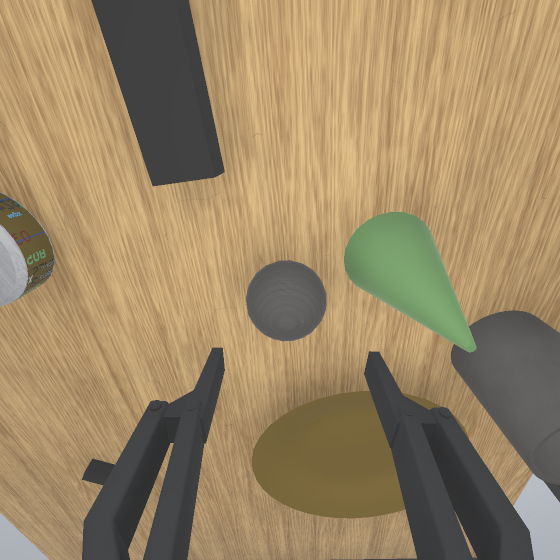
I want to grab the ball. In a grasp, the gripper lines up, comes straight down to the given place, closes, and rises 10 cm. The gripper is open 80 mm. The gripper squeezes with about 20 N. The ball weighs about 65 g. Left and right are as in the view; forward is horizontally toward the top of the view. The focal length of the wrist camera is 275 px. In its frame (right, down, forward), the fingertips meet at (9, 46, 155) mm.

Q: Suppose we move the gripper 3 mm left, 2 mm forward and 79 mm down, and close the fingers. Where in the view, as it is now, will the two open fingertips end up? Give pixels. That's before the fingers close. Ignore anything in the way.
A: (239, 288) and (337, 290)

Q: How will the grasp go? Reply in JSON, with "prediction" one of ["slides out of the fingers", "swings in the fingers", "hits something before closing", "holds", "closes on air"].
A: {"prediction": "holds"}
